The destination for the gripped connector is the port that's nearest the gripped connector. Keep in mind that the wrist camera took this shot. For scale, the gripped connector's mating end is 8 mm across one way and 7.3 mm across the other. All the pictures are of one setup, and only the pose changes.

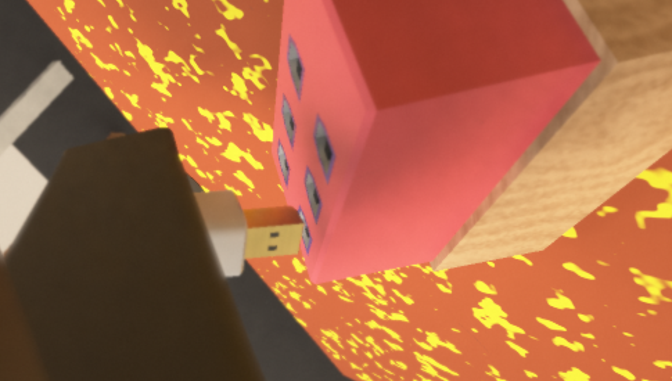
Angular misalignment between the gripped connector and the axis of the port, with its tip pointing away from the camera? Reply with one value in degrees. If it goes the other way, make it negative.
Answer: 9

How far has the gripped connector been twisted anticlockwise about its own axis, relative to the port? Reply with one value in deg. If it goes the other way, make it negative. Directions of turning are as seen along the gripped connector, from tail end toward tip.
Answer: 26

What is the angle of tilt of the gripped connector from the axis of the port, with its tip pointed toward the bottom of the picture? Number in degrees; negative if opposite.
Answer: 7

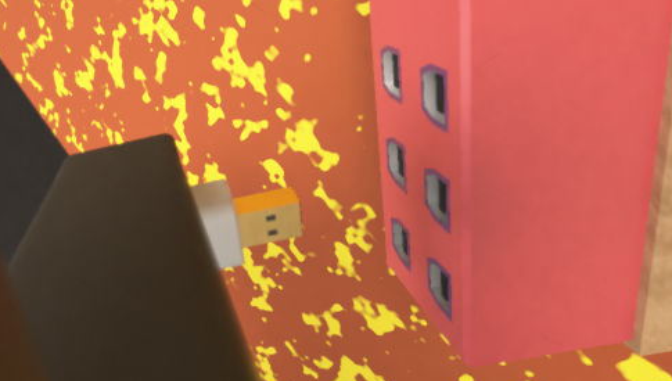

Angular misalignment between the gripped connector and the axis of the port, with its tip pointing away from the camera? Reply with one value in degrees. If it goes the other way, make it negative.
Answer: 0

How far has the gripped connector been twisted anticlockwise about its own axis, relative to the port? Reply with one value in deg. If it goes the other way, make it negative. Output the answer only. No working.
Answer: -10

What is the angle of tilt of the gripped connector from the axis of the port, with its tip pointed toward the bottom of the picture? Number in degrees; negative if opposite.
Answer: 0
